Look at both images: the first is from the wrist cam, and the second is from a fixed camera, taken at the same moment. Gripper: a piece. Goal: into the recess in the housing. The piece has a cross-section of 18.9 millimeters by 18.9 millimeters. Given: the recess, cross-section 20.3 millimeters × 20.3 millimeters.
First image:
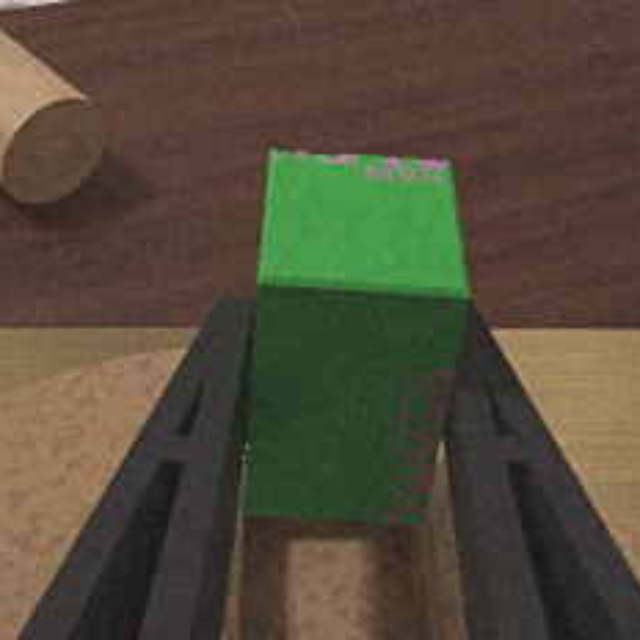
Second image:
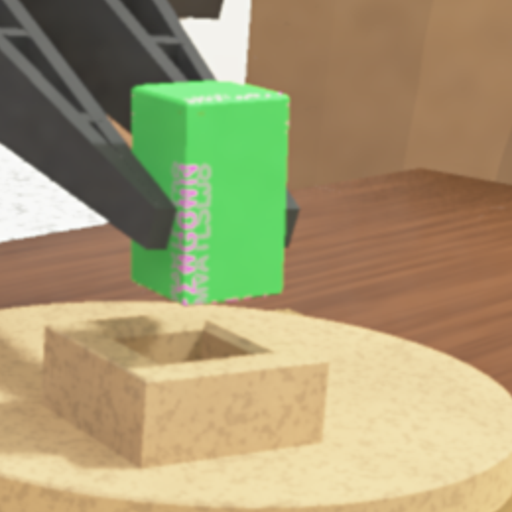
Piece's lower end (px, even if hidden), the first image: [333, 444]
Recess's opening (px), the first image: [332, 550]
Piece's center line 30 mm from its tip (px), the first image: [359, 241]
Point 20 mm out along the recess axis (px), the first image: [339, 429]
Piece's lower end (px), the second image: [205, 288]
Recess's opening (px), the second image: [184, 341]
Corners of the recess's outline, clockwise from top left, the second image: [105, 331], [203, 321], [264, 351], [164, 362]
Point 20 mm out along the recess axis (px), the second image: [191, 229]
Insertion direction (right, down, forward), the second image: [-0.06, 0.95, 0.32]
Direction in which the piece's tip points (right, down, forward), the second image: [-0.01, 0.94, 0.33]
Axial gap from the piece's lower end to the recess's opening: 10.8 mm
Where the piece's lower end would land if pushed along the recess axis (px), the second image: [201, 349]
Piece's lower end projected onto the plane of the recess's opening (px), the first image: [330, 506]

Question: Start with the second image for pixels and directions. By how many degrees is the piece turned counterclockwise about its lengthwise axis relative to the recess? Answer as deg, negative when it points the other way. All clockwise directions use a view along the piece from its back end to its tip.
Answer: -2.2

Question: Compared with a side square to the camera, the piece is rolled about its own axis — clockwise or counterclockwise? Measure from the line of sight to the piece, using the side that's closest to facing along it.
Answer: Counterclockwise

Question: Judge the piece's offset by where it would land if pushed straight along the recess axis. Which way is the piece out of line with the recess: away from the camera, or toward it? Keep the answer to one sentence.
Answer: It is out of line toward the camera.

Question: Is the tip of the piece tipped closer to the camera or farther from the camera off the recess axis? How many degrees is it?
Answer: Farther, 1.0°

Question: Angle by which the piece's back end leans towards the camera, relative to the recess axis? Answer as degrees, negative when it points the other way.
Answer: 1.0

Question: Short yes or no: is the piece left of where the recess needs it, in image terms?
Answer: No

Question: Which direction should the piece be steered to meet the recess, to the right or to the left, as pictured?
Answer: It should be steered to the left.

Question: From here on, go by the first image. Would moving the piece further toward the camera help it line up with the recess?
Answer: Yes

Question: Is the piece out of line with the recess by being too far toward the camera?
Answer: No

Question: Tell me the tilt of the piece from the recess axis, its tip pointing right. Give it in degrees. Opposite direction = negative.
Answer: -2.7

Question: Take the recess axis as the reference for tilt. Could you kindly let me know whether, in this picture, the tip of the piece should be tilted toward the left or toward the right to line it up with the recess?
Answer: The tip should be tilted toward the right.
